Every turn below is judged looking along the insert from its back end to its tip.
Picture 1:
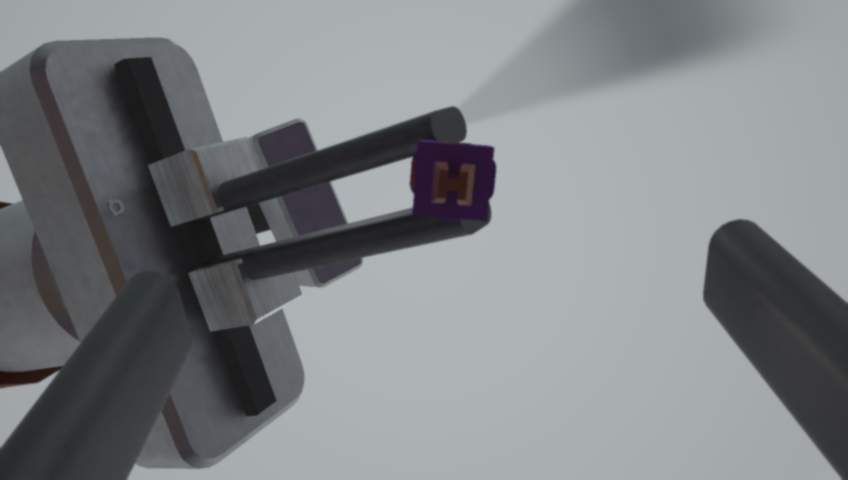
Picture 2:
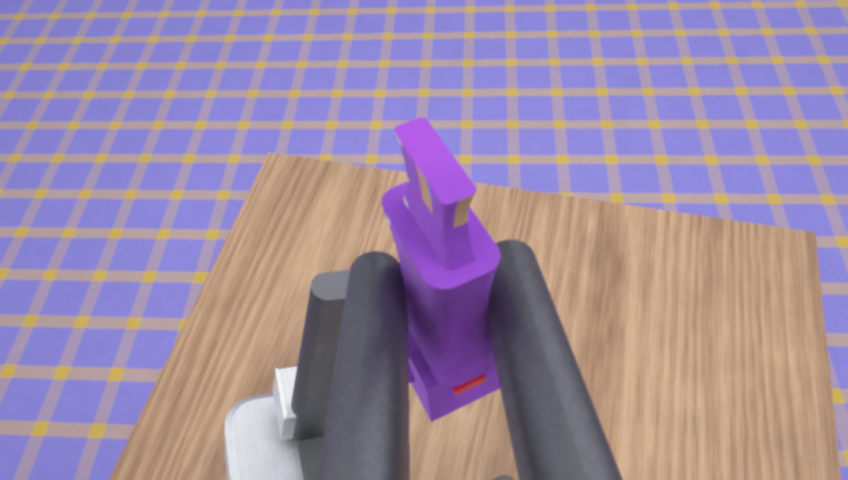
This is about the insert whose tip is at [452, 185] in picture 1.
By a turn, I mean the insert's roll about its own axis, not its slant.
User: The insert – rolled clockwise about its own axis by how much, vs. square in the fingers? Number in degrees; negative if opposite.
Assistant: -22
